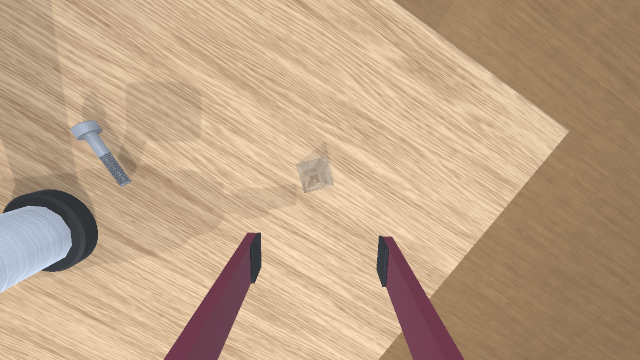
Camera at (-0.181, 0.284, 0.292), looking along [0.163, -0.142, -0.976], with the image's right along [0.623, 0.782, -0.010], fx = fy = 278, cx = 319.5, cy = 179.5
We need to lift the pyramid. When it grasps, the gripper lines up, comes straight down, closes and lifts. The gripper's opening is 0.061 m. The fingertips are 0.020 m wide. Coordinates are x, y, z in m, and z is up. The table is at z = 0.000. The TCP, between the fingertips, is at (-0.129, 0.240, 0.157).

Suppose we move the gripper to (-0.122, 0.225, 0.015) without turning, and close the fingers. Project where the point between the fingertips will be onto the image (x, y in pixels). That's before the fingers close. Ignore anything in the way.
(313, 200)

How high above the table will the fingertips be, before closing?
0.015 m

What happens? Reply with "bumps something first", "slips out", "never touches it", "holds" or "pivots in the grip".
never touches it

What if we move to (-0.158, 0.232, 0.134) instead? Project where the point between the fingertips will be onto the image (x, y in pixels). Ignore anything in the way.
(279, 206)

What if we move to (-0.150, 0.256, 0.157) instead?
(317, 204)
